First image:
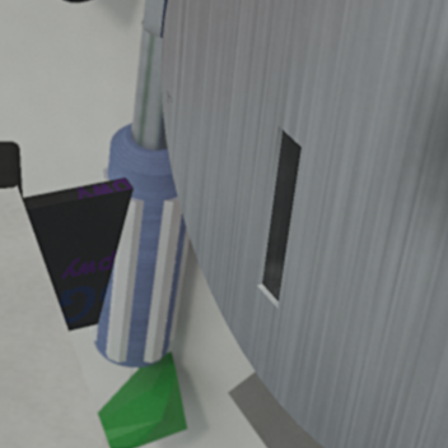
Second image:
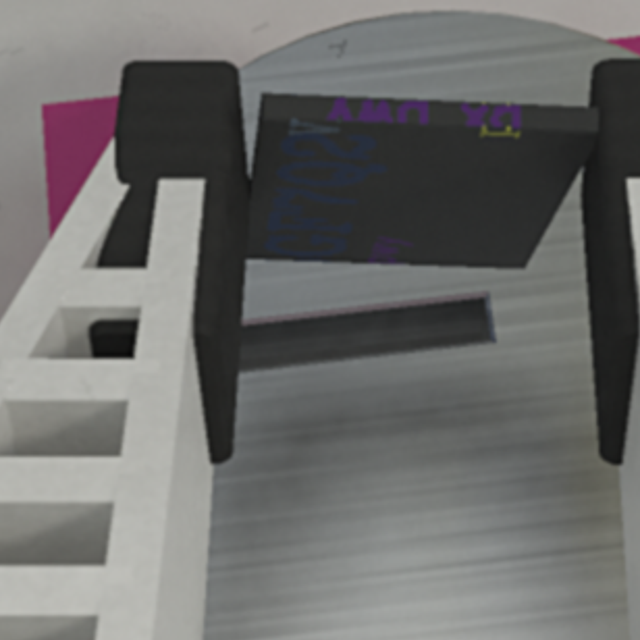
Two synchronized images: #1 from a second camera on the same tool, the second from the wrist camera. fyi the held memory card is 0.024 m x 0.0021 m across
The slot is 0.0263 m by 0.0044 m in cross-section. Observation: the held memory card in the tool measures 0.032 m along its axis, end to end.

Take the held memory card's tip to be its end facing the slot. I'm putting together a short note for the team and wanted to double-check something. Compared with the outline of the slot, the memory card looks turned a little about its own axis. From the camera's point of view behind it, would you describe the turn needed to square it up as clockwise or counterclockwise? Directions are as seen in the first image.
Counterclockwise
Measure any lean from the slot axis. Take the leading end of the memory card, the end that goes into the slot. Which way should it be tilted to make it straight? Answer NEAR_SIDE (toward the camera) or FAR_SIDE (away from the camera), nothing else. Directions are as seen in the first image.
NEAR_SIDE
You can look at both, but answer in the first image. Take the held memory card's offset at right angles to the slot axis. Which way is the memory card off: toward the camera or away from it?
Toward the camera, 2.5 mm.
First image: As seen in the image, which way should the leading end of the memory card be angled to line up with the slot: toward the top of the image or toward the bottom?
top
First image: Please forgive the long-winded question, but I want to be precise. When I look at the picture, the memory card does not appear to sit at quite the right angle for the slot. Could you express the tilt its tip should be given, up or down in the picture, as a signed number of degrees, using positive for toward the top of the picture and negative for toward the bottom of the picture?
+4.8°
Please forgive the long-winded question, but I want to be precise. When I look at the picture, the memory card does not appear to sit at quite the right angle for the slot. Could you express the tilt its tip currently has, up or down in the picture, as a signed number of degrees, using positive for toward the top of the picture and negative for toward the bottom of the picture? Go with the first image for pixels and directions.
-4.8°
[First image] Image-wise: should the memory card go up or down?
Down
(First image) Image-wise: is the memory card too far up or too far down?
Too far up
